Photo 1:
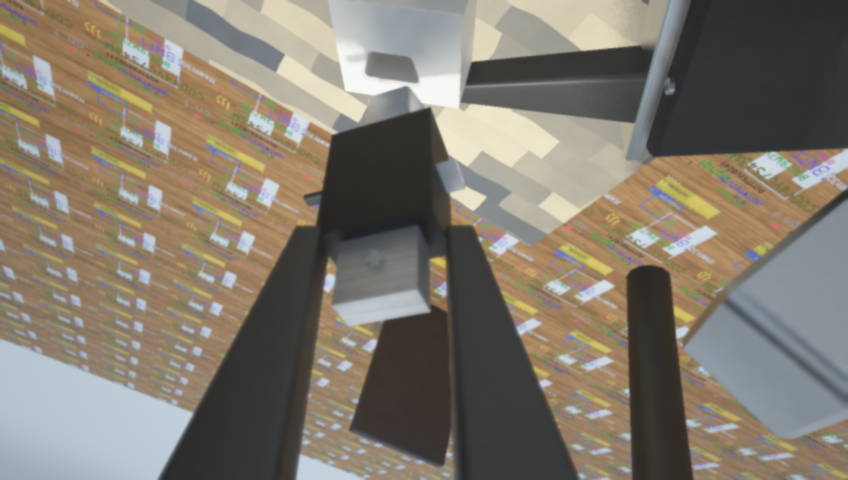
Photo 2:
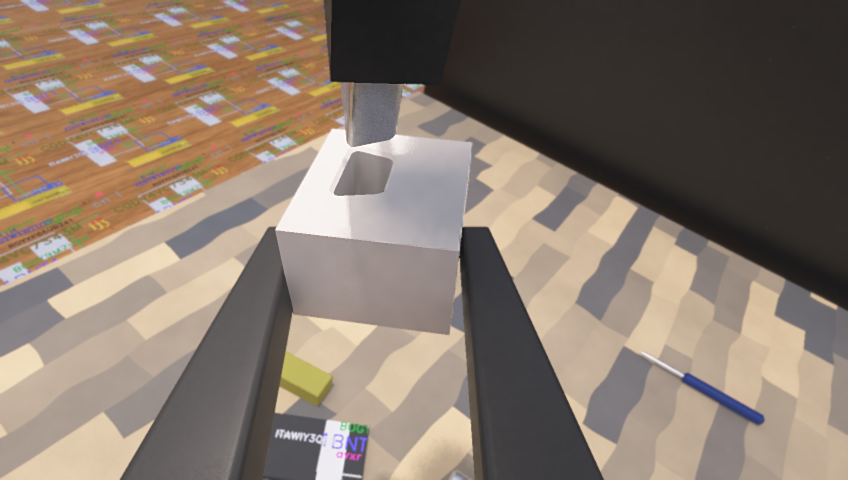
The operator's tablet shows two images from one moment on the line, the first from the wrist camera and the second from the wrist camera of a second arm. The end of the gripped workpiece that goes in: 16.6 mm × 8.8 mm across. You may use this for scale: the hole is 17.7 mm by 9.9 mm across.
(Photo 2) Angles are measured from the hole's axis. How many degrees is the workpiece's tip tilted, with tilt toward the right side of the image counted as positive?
-6°
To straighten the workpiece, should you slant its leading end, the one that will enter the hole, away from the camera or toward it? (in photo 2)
toward
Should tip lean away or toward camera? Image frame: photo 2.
toward
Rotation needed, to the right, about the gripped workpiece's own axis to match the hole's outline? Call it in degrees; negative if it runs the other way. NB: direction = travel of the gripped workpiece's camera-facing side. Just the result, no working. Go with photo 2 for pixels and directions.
-18
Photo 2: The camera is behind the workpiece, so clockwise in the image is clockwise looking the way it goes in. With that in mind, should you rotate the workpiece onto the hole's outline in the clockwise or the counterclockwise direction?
Rotate it in the clockwise direction.
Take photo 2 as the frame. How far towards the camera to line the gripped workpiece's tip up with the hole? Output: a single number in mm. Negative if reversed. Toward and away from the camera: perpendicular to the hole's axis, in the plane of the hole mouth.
-5.9
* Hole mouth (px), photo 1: [390, 69]
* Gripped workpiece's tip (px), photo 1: [393, 103]
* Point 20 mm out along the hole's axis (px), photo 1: [371, 116]
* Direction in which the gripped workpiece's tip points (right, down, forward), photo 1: [0.01, -0.77, 0.63]
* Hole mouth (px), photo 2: [365, 170]
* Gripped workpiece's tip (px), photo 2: [367, 115]
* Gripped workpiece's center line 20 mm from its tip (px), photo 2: [377, 12]
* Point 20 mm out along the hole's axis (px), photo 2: [360, 78]
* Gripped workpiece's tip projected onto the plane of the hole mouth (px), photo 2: [370, 186]
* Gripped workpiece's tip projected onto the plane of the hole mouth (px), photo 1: [407, 65]
